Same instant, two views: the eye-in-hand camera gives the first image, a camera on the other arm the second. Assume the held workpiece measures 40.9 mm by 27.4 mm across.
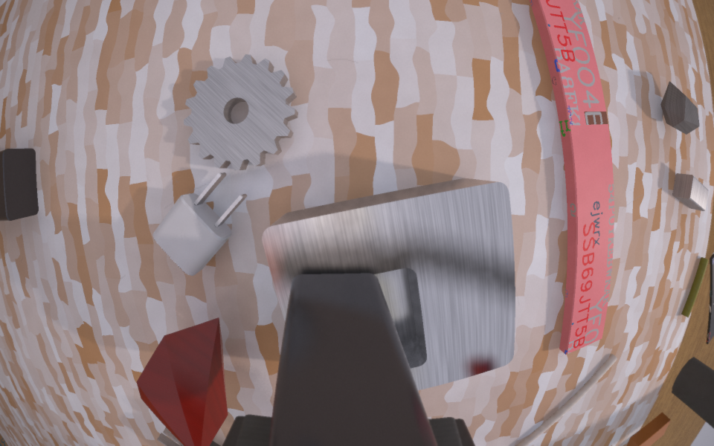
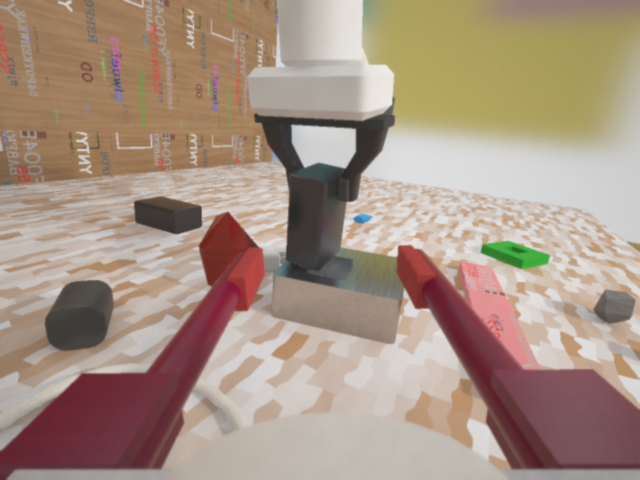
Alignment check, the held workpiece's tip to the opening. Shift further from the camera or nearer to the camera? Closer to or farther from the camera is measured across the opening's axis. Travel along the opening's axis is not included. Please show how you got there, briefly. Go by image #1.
Image #1: tip at (335, 326), opening at (384, 327)
Image #2: tip at (314, 255), opening at (332, 266)
Let g be the gap along the axis, d the offset away from image #1's camera, and s the offset to the right in image #1
s ≈ -16.8 mm
In image #1 it looks -4.4 mm out along the axis: 0.5 g + 0.86 d + 0.13 s = -4.4
In image #2 it looks 6.7 mm out along the axis: 0.92 g - 0.37 d - 0.11 s = 6.7
Solving: g = 3.4 mm, d = -4.6 mm
=> Further
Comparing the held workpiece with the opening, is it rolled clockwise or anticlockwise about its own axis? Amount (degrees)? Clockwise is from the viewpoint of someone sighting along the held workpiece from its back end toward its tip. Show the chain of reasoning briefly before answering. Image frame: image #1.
Across its tip, its midline runs from (297, 326) to (373, 324)
Matched to the opening, that would run from (298, 332) to (373, 318)
So it's rolled about 12° clockwise
=> 12° clockwise
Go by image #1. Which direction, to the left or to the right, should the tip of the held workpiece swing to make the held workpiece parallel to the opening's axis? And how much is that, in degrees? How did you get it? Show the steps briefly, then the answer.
Tip at (335, 326)
30 mm back along its center line: (341, 391)
If it were straight, that would be at (333, 380)
The difference has a component of 6.0 px to the right
At about 3.85 px/mm, that's 6.0 / 3.85 = 1.6 mm
Its back end leans asin(1.6 / 30) = 3° that way, so its tip points to the left
=> 3° right
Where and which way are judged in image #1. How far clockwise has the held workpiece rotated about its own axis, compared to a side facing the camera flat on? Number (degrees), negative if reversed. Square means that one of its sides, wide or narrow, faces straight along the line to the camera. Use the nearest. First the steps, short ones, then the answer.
Across its tip, its midline runs from (297, 326) to (373, 324)
Square to the camera, that would run from (297, 328) to (373, 322)
So it's rolled about 3° clockwise
=> +3
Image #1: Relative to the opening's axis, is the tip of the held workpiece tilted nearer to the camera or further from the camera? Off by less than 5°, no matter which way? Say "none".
Nearer
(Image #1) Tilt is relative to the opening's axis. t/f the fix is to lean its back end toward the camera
true
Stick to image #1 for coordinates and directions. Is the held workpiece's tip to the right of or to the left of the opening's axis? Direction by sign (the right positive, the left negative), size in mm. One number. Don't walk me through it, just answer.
-16.8
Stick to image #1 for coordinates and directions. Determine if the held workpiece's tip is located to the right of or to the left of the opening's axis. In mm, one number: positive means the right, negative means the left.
-16.8
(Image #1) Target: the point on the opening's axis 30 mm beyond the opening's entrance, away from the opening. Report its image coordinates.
(397, 379)
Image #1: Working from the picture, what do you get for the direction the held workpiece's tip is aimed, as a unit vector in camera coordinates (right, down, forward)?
[-0.09, -0.31, 0.95]
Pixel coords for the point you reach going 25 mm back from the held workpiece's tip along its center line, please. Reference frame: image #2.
(316, 224)
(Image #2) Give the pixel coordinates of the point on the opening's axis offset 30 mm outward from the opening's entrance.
(337, 226)
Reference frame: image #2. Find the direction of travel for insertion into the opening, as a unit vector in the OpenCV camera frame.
[-0.09, 0.94, 0.32]
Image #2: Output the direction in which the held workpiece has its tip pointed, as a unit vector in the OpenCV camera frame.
[-0.09, 0.89, 0.45]
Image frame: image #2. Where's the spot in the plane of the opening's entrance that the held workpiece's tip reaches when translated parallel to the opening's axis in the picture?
(313, 259)
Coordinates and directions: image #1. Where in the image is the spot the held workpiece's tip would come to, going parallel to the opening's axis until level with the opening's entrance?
(335, 321)
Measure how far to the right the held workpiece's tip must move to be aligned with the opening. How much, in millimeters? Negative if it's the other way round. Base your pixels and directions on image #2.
+14.6
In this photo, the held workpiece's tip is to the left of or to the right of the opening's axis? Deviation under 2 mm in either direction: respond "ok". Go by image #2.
Left
